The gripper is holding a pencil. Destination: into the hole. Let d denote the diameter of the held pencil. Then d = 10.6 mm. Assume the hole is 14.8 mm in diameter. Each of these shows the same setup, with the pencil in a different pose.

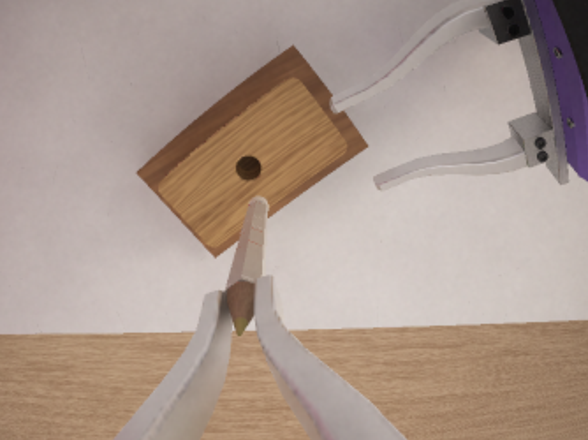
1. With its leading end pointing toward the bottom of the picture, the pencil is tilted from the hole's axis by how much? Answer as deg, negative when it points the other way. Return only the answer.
6
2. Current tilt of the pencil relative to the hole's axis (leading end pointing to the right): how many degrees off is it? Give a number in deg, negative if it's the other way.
2
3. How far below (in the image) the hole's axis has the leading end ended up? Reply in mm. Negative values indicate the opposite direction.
17.3

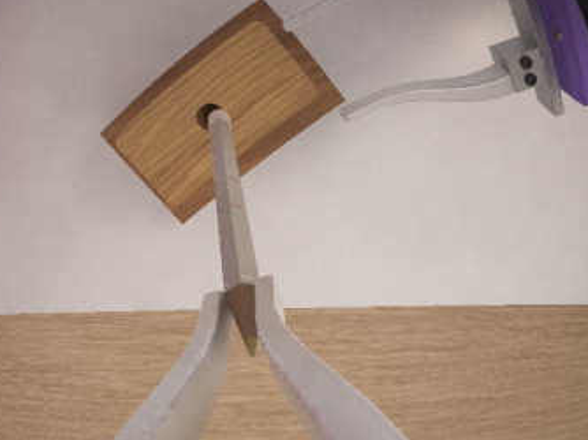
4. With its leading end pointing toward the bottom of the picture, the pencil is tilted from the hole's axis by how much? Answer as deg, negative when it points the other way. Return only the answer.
-17
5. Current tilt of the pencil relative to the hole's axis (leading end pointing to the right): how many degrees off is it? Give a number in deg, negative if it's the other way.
-7
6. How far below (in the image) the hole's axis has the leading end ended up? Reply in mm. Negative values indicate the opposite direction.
0.7

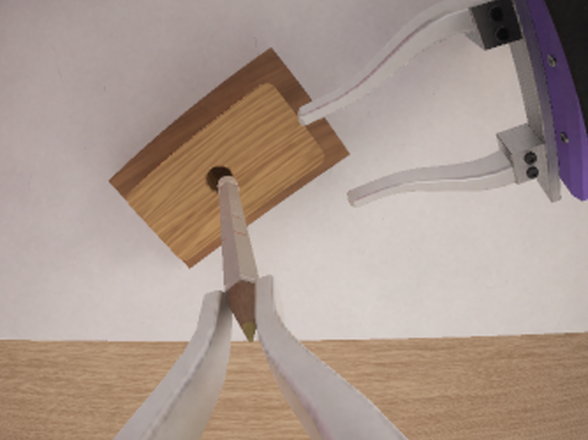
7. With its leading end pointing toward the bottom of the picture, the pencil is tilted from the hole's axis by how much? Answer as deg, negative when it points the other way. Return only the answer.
1
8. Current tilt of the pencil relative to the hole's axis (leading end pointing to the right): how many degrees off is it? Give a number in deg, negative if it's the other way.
-5
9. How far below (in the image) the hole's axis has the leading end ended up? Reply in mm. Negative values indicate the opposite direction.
2.0

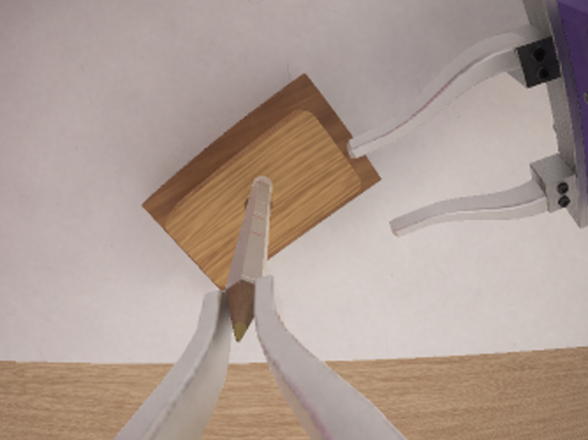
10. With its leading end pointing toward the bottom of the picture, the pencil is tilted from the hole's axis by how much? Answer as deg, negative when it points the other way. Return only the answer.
-1
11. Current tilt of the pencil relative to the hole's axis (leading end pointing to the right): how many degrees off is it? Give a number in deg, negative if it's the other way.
3
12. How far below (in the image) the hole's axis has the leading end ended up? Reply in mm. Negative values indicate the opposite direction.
-12.7

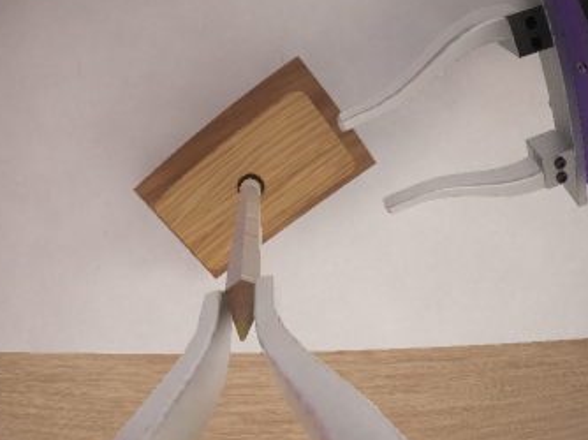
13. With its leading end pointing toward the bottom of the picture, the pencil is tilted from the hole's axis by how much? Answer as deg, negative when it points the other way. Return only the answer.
0
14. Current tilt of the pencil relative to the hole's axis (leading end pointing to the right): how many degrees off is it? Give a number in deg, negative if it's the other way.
0
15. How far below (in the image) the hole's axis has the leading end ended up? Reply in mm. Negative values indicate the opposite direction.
0.0

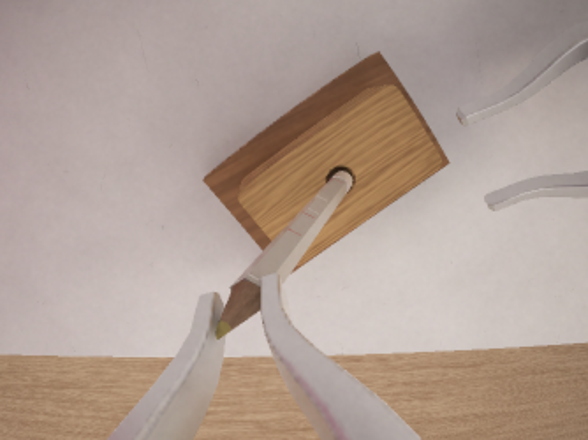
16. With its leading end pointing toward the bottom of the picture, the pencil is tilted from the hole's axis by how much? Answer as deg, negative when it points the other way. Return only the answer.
-4
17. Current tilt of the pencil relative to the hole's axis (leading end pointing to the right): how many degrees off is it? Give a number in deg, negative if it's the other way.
21
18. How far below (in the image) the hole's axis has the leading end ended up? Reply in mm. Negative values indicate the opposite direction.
-0.2

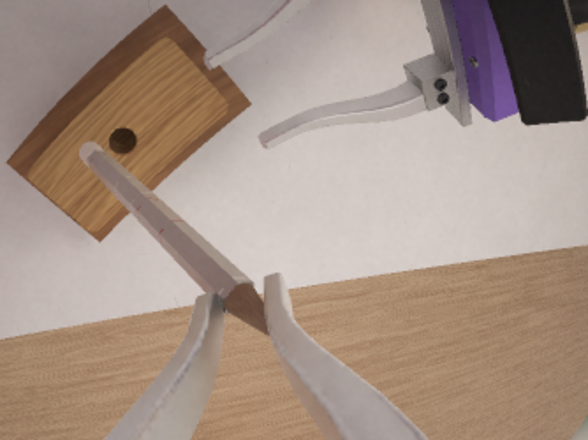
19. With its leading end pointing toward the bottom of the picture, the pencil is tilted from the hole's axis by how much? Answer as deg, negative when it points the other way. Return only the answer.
-8
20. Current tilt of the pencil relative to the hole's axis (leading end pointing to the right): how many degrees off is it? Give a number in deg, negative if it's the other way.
-20

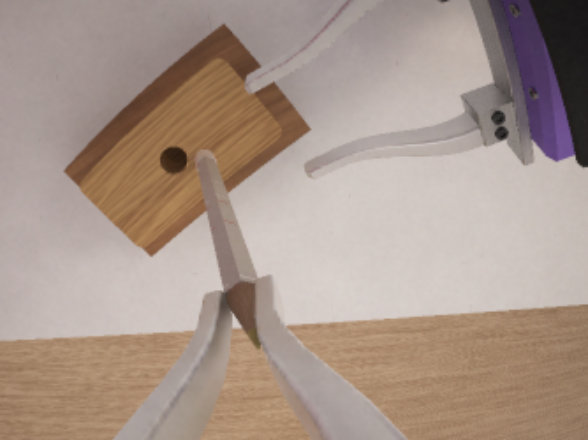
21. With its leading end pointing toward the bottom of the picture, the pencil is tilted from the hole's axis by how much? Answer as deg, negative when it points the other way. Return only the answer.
-5
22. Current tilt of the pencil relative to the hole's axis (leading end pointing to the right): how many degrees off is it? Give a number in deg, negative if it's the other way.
-6
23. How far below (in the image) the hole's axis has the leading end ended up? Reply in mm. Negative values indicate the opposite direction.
-0.3
